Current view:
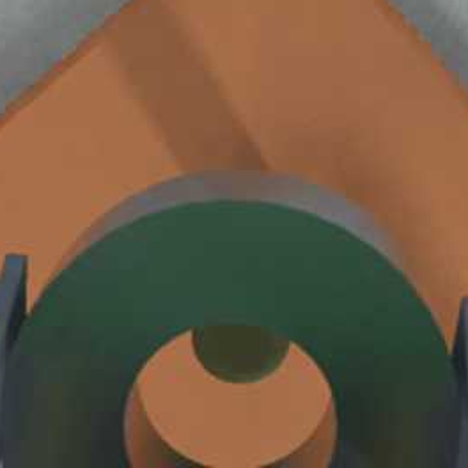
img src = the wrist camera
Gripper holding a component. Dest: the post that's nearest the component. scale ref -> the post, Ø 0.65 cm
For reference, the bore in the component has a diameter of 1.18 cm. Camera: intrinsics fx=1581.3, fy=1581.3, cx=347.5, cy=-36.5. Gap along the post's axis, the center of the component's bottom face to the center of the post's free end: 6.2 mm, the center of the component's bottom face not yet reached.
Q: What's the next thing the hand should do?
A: It's lined up and straight, so guide it straight on.
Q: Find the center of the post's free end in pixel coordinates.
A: (240, 341)
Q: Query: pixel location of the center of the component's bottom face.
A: (235, 375)
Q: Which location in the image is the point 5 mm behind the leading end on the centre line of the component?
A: (232, 405)
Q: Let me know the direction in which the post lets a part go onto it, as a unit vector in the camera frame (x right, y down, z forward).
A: [-0.03, -0.09, 1.00]
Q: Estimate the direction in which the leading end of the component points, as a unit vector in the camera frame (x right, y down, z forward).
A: [-0.03, -0.09, 1.00]
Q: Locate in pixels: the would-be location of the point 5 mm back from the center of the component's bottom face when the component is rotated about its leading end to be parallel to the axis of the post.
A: (232, 405)
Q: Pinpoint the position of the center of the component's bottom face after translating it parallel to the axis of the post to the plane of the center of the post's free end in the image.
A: (239, 342)
